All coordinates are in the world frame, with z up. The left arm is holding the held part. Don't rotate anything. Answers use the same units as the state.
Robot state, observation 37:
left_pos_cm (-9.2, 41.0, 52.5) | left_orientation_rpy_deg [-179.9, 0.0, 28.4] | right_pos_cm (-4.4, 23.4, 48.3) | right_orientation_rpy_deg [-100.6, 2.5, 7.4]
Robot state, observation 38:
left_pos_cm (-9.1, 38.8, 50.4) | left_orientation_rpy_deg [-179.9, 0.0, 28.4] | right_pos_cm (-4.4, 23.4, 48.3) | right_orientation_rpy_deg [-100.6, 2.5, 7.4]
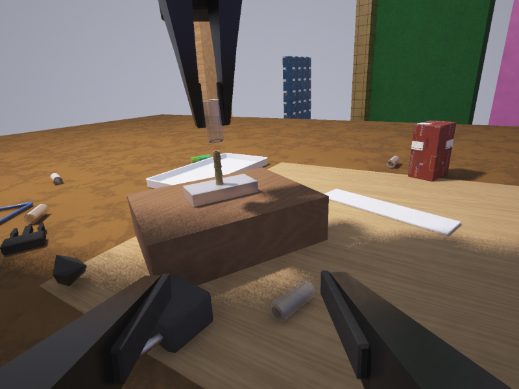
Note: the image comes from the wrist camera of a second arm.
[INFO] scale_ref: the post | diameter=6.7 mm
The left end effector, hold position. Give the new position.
(-9.1, 38.8, 50.4)
